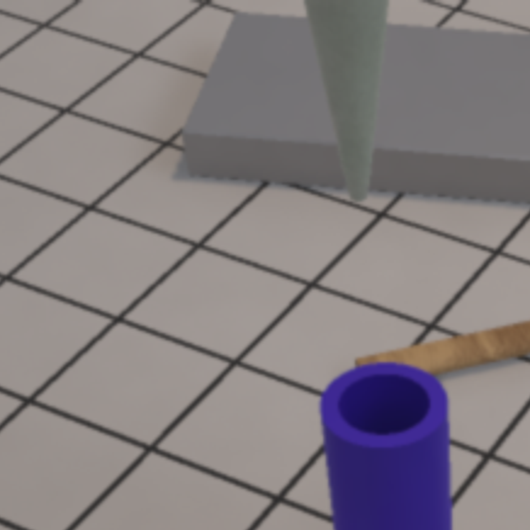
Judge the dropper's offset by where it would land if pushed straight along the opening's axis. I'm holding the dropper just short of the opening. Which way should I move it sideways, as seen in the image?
Right.
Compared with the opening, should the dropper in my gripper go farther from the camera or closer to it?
It should go farther from the camera.
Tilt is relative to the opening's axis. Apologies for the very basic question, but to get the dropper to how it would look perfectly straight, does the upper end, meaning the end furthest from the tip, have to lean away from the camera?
Yes
